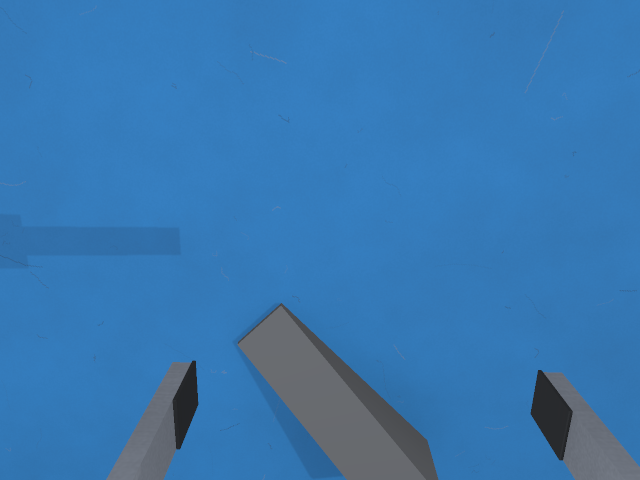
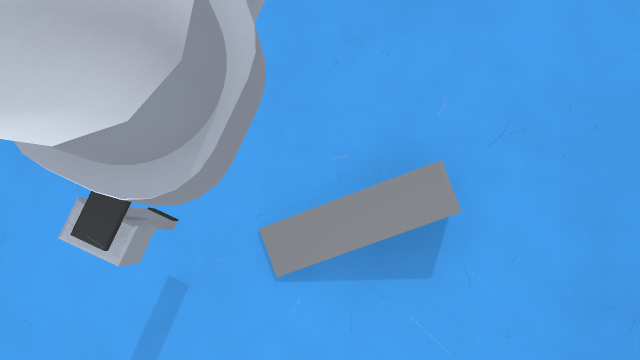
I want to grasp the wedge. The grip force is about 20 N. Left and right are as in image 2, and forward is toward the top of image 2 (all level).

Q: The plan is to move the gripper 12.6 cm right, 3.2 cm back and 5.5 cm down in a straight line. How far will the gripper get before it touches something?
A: All the way
